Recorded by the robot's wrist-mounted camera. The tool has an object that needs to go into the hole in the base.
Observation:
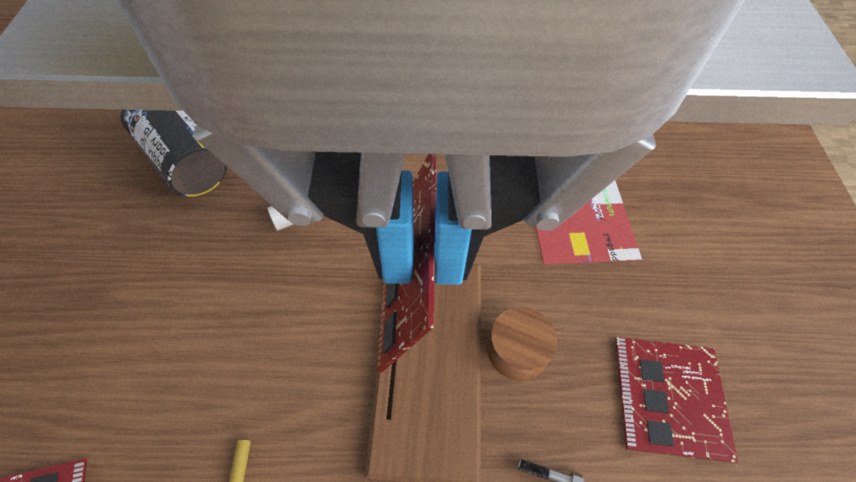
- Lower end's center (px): (384, 295)
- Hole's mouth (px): (393, 360)
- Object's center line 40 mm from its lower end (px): (423, 241)
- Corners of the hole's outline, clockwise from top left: (397, 309), (401, 309), (390, 418), (385, 418)
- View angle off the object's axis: 25.5°
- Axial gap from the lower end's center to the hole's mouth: 71.1 mm
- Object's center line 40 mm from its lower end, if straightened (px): (375, 230)
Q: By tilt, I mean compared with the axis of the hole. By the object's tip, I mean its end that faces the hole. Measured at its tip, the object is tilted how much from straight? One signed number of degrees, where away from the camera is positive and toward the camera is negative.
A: +6.4°
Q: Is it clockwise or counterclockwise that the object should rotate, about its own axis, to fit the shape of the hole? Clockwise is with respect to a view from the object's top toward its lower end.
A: Clockwise
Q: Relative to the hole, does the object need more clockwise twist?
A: Yes.
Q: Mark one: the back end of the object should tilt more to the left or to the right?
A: left
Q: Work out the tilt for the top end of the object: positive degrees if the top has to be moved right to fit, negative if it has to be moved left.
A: -17.4°
